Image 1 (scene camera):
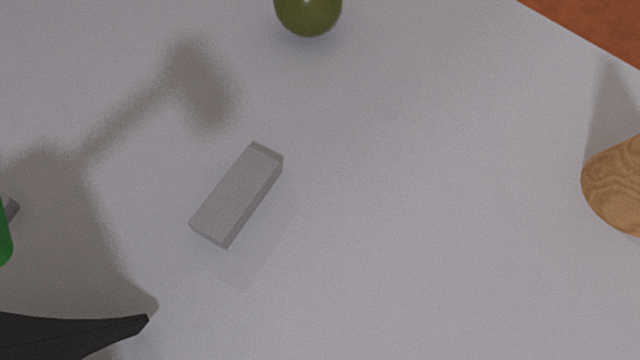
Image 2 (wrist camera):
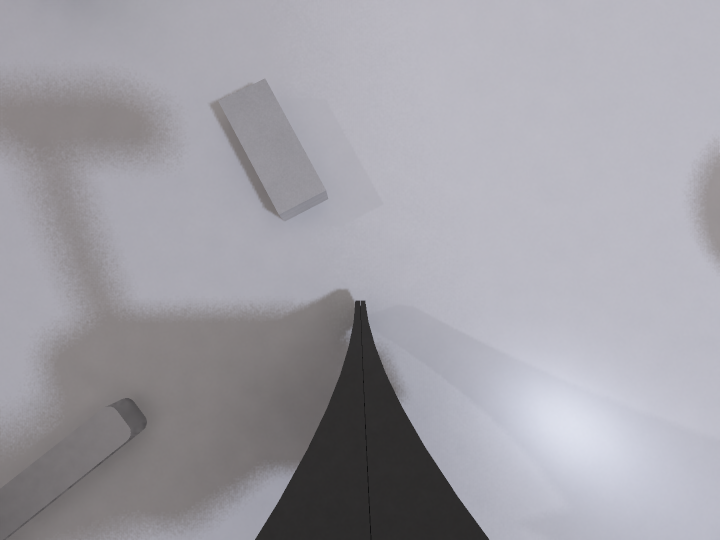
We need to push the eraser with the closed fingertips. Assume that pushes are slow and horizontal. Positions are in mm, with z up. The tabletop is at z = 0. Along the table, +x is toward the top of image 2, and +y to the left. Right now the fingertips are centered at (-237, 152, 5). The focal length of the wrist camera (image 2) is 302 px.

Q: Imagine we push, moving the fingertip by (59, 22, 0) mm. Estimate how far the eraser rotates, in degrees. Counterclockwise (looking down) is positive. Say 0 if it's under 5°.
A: 9
